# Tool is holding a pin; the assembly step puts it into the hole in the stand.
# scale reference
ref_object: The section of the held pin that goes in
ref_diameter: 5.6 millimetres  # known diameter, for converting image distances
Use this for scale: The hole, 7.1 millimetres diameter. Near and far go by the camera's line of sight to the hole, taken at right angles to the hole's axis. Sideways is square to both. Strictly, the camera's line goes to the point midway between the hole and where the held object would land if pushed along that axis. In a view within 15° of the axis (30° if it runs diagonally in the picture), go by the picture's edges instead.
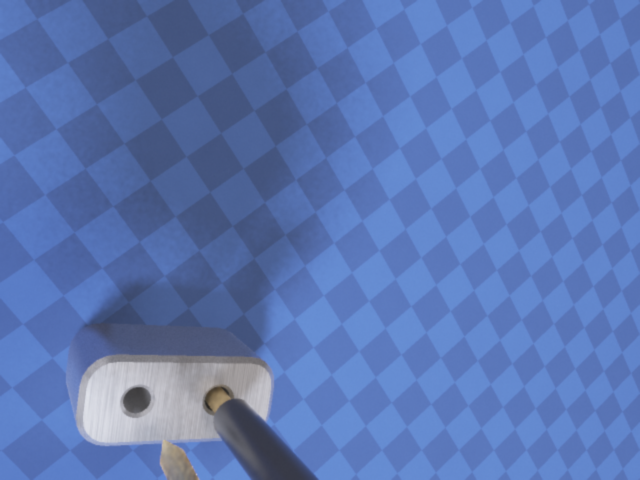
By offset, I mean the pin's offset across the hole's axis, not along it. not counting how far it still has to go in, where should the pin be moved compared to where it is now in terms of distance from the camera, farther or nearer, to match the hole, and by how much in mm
nearer, 1.2 mm

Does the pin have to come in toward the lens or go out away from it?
in

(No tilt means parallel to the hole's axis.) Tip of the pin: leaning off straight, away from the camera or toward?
Toward

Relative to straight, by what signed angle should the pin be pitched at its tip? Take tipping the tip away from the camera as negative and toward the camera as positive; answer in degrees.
-2°

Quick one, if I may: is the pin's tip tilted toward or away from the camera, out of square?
Toward

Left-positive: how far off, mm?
-1.2 mm
